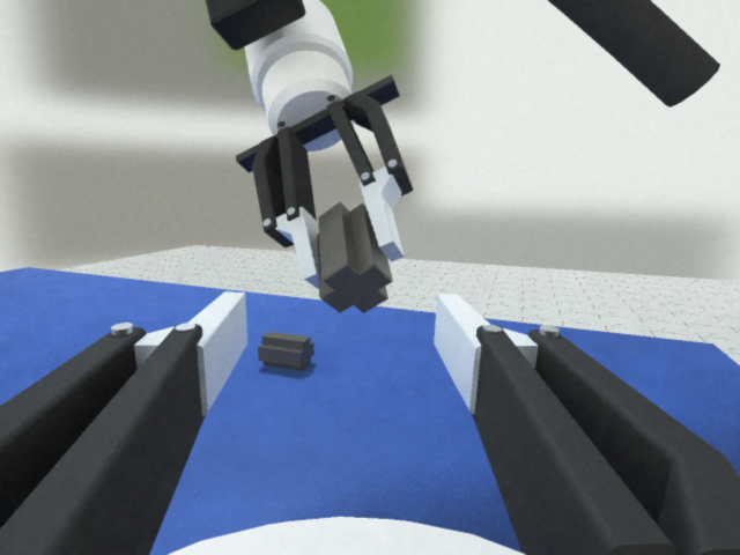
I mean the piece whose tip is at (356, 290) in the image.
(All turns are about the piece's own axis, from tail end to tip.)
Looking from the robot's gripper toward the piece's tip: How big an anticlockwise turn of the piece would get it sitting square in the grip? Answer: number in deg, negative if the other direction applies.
12
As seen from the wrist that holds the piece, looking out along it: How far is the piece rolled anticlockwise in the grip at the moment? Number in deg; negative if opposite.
-12
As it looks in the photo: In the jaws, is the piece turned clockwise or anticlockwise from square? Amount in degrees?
Anticlockwise, 12°
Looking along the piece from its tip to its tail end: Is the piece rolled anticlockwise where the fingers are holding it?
Yes
